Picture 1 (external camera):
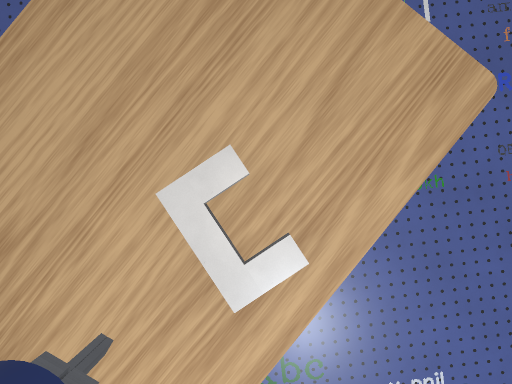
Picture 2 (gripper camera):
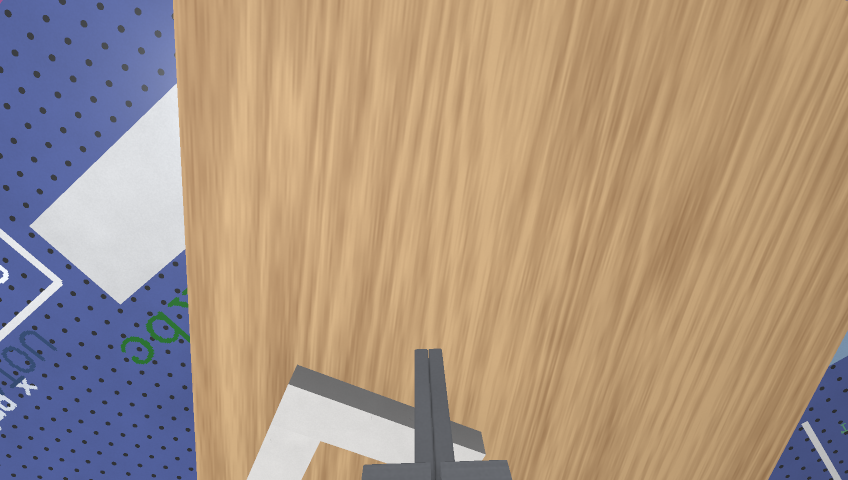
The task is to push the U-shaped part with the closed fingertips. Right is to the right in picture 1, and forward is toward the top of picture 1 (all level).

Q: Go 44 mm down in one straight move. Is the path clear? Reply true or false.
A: true
